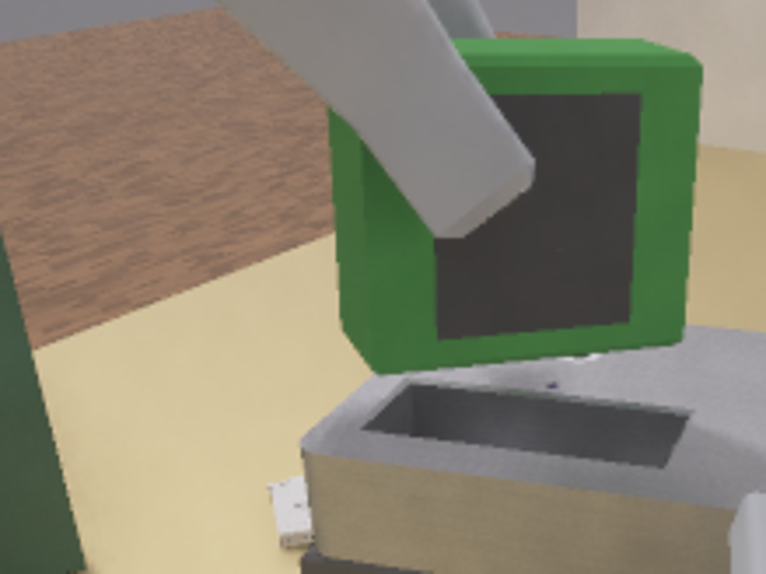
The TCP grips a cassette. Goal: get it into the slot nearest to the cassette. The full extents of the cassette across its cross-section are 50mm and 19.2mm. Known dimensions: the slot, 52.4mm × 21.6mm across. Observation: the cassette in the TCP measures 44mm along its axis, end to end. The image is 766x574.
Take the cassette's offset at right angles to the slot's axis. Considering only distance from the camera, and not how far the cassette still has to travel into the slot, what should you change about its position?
Move it farther from the camera
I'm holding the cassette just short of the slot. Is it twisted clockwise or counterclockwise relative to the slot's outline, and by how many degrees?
Counterclockwise, 40 degrees.
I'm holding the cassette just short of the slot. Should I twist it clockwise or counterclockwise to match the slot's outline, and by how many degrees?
Clockwise, 40 degrees.
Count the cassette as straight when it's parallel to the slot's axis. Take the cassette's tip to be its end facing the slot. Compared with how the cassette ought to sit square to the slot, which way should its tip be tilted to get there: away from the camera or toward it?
Away from the camera
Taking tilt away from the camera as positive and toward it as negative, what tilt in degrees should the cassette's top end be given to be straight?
-2°
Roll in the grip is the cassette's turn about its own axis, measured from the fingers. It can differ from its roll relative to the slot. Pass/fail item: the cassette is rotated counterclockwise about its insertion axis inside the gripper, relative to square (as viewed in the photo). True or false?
True
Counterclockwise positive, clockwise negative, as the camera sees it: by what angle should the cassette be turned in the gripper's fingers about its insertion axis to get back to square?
-29°
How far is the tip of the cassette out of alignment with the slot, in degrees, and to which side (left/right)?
3 degrees, left
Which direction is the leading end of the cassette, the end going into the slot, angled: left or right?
left
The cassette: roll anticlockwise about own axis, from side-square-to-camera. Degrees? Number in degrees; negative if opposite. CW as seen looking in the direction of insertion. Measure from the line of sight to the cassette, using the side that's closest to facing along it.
20
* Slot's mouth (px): (526, 419)
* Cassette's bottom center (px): (514, 342)
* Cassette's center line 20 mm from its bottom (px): (515, 215)
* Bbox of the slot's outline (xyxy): [357, 378, 690, 465]
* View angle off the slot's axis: 65°
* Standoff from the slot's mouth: 17.4 mm
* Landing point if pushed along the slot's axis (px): (519, 442)
